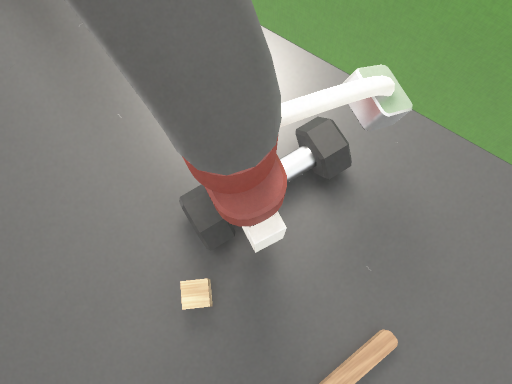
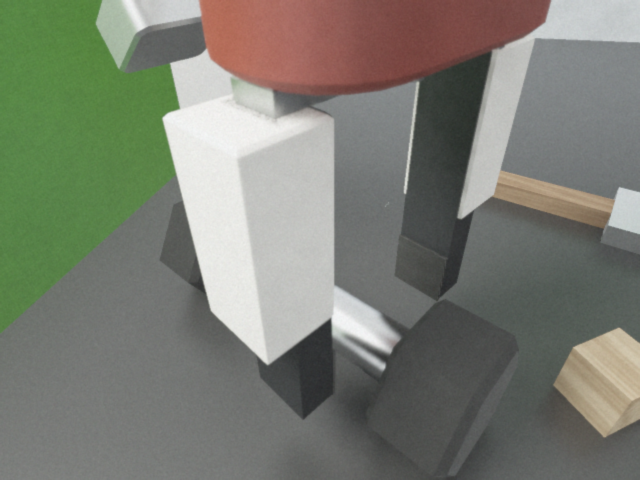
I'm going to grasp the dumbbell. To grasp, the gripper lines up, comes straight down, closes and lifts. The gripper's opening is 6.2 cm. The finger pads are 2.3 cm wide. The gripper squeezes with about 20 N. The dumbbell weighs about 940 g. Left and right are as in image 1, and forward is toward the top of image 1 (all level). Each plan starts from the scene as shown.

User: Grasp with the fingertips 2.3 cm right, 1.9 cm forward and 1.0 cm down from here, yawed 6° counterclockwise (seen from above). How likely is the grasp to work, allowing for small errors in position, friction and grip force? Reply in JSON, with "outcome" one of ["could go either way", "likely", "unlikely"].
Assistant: {"outcome": "likely"}

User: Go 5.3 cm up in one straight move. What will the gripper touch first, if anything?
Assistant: Nothing

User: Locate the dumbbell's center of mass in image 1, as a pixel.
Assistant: [266, 181]

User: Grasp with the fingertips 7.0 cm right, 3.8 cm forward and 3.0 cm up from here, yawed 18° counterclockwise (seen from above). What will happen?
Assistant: The fingers miss it, and close on air.

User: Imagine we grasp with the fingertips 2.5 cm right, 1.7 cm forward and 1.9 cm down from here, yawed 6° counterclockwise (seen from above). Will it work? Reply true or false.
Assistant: true

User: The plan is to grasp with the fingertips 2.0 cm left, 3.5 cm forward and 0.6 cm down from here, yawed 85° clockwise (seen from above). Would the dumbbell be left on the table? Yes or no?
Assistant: Yes

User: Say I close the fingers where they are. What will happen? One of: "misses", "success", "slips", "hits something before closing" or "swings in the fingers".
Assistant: slips

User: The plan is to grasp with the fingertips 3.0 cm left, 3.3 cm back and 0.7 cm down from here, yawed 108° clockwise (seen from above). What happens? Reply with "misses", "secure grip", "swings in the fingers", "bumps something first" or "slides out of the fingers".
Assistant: swings in the fingers

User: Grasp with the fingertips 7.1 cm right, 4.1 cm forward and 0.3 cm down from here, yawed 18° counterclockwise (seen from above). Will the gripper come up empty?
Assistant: Yes.

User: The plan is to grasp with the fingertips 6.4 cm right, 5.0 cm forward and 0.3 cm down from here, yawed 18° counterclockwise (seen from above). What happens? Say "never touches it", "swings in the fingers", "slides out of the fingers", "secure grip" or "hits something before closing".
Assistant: hits something before closing
